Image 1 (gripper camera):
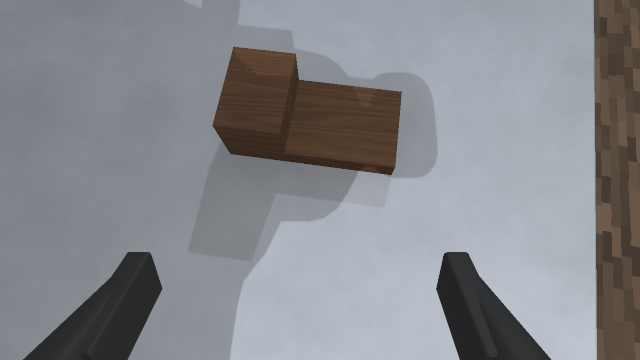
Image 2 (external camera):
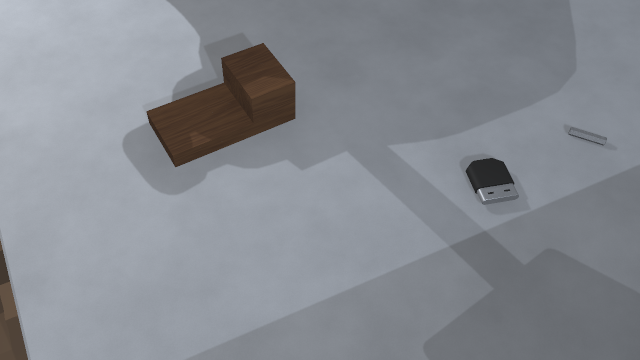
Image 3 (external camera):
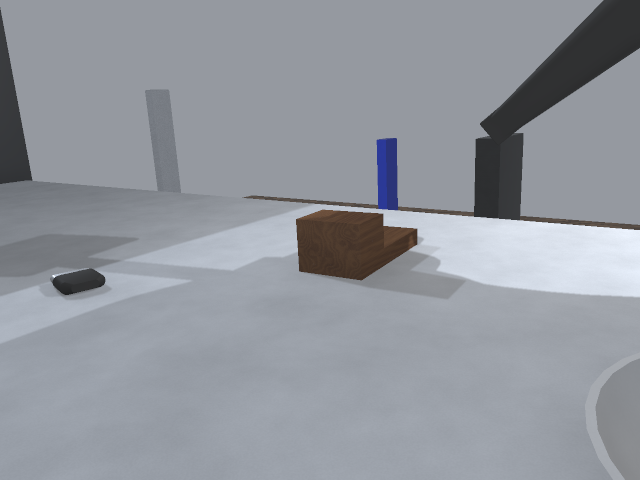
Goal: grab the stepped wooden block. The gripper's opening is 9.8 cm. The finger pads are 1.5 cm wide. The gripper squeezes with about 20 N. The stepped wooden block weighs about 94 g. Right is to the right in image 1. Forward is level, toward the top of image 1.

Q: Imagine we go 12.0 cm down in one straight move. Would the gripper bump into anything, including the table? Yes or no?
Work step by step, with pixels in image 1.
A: Path of the gripper's tip: [297, 271] to [311, 286]
Height above the table: 10.5 cm to -1.5 cm
After 9.9 cm, a finger hits the table at [401, 296].
Answer: Yes
